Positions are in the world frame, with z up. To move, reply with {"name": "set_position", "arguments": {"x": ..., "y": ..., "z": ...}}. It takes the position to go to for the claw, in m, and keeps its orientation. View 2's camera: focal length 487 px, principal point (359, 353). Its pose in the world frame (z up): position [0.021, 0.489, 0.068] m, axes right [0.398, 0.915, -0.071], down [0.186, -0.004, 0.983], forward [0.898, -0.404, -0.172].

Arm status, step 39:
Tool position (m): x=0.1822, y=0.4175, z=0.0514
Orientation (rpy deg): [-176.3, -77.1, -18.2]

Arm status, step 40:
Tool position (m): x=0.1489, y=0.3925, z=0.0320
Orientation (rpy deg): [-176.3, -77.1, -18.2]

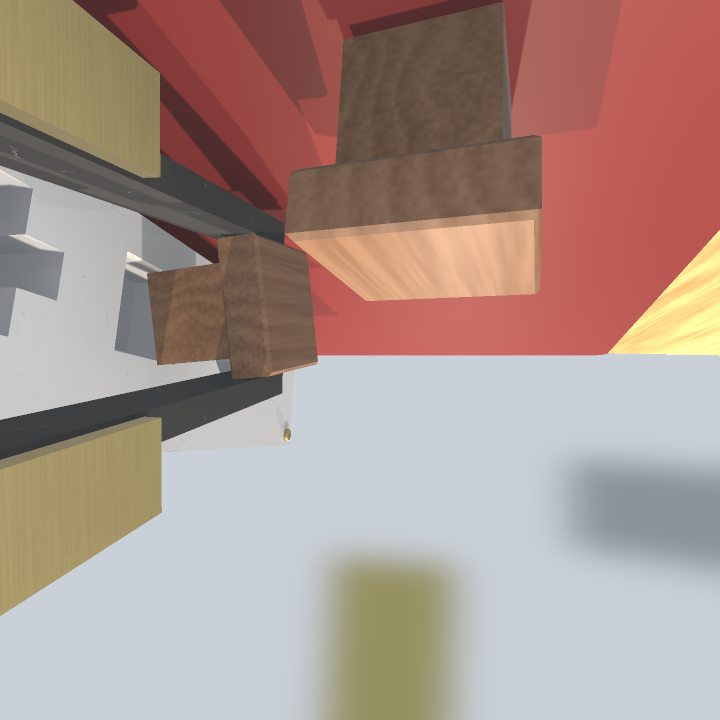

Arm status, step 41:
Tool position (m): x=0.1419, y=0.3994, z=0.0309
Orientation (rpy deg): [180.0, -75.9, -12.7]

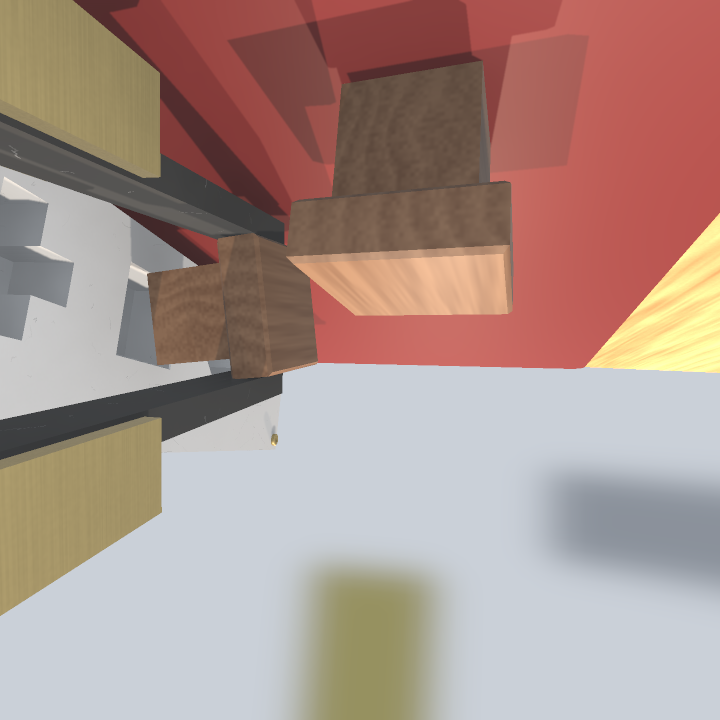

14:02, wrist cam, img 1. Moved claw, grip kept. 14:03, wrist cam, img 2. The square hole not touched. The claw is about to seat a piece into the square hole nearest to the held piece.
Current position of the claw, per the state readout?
x=0.1419, y=0.3994, z=0.0309
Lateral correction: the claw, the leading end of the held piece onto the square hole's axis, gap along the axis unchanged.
{"name": "set_position", "arguments": {"x": 0.1404, "y": 0.3998, "z": 0.0315}}
